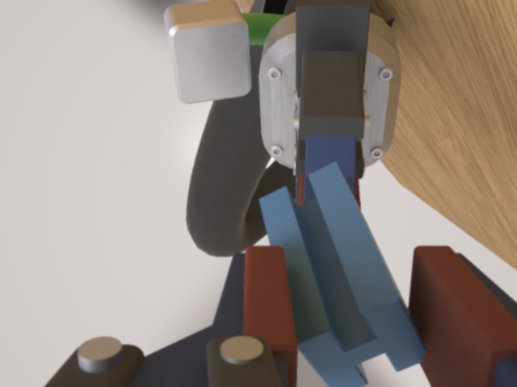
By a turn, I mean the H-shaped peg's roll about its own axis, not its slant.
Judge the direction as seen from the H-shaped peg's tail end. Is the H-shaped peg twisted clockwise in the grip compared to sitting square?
No
